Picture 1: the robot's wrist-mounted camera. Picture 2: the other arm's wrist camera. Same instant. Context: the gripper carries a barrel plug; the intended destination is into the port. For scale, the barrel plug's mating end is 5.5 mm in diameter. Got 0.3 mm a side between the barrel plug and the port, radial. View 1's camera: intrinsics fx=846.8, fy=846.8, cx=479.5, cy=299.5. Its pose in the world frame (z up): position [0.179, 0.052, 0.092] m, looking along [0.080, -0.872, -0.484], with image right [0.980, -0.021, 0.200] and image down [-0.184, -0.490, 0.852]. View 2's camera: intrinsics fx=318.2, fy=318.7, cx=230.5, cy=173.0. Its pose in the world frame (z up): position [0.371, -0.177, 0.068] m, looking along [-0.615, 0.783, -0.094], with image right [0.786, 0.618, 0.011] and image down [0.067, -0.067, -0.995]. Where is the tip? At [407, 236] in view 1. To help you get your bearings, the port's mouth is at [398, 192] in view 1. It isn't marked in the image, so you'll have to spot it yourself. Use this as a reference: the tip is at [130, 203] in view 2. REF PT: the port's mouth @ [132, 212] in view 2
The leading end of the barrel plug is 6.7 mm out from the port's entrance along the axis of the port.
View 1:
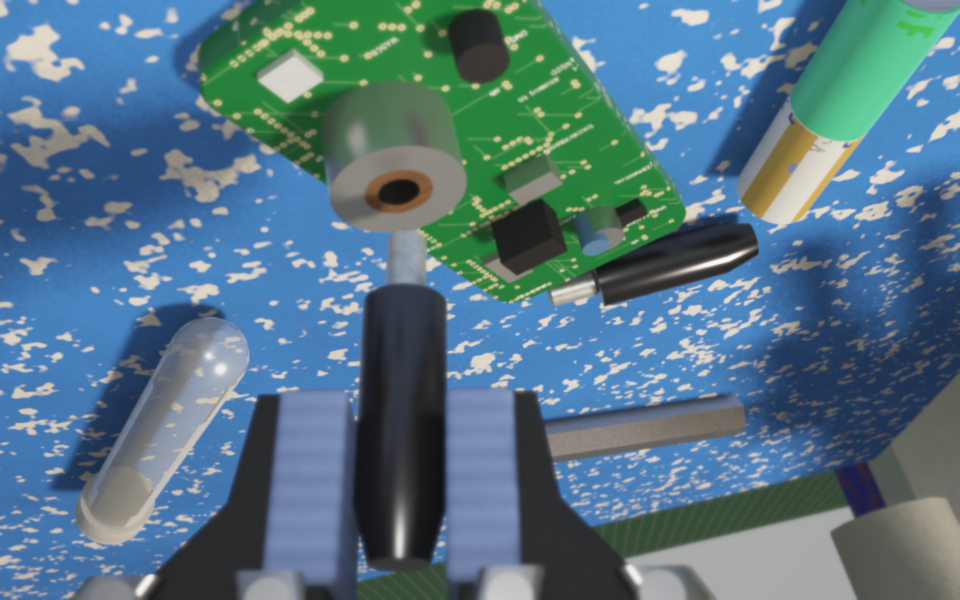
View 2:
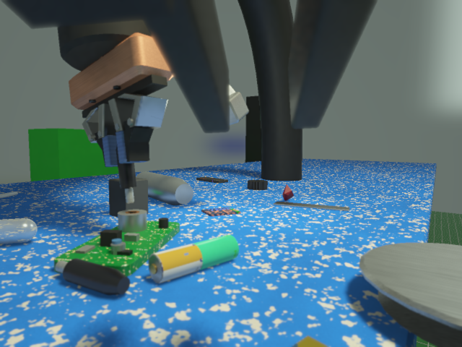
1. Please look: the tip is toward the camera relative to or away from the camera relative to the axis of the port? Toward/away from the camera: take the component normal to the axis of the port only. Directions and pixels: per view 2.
toward
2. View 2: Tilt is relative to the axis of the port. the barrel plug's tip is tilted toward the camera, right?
yes
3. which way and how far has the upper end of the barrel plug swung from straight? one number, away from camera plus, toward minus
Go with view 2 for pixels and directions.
+9°
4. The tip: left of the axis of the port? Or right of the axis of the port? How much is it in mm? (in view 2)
1 mm left
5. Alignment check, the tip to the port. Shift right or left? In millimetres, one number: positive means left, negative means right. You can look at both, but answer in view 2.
-1
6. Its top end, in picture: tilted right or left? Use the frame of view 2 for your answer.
left
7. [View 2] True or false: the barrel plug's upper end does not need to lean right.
false
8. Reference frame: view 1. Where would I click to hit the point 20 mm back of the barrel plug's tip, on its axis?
[403, 365]
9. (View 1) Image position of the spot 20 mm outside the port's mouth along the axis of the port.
[422, 312]
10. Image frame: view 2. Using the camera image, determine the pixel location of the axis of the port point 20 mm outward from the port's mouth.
[131, 184]
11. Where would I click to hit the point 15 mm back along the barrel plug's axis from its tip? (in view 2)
[127, 181]
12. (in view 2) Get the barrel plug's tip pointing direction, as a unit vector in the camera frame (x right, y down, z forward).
[0.12, 0.99, -0.02]
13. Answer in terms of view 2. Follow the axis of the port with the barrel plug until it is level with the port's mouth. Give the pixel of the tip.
[130, 212]
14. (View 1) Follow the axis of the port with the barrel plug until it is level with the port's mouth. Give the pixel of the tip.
[399, 198]
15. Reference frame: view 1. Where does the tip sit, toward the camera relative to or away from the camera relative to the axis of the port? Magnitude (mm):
1 mm away
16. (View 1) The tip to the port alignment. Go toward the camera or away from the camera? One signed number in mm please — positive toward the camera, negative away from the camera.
1
